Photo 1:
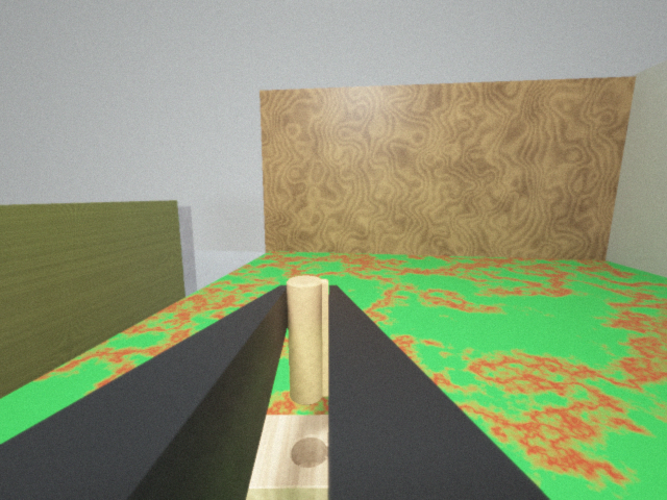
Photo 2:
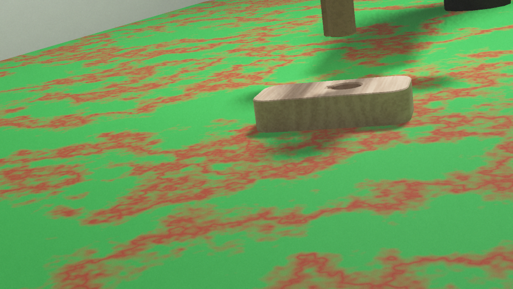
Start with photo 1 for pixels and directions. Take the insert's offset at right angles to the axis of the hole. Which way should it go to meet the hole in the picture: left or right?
Right

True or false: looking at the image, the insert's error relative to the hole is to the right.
False
